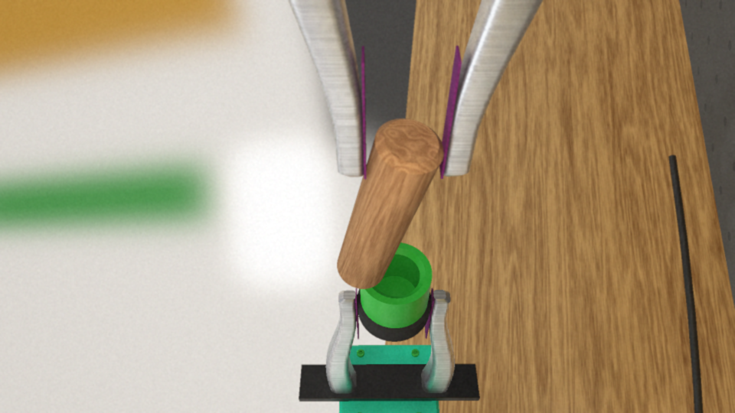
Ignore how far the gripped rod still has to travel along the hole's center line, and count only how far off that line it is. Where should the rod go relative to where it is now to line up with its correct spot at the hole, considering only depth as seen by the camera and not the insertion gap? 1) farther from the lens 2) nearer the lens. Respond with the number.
1
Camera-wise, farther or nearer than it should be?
Nearer
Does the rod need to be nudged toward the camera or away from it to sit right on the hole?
Away from it
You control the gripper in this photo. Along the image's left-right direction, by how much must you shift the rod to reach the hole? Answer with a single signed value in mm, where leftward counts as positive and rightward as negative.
-14.0 mm
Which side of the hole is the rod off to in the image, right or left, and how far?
Left, 14.0 mm
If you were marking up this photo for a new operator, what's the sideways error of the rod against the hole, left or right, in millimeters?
Left, 14.0 mm
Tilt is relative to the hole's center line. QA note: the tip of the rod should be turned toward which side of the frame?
Right
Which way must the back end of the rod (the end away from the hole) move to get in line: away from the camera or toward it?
Away from the camera
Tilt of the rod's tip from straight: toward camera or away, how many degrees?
Away, 5.3°
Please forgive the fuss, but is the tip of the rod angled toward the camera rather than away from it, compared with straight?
No
